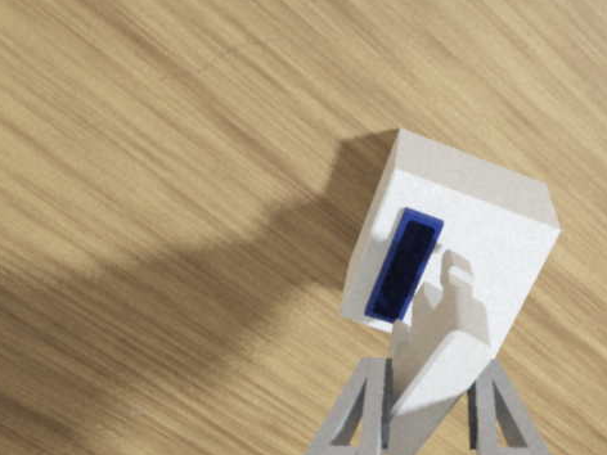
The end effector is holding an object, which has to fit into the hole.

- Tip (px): (430, 295)
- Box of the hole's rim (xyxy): [370, 218, 436, 321]
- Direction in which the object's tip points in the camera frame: [-0.01, -0.47, 0.88]
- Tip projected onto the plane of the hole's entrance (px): (430, 275)
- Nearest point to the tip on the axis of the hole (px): (401, 291)

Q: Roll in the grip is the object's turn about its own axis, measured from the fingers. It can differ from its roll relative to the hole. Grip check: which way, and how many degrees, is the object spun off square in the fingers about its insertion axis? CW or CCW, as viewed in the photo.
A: CW 32°

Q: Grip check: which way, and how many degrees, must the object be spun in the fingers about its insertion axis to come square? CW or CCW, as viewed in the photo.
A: CCW 32°

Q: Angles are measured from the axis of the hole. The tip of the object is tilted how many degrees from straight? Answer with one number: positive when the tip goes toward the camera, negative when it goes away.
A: -3°

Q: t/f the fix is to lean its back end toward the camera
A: false

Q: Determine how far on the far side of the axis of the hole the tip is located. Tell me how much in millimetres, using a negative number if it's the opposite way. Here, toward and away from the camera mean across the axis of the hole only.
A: 1

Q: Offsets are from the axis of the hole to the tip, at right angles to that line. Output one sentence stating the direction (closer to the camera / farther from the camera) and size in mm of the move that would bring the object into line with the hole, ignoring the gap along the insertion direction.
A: Move it 1 mm closer to the camera.

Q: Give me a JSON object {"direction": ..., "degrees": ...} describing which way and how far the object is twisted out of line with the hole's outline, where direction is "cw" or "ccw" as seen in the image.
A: {"direction": "cw", "degrees": 11}

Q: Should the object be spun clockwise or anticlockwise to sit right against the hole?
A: anticlockwise
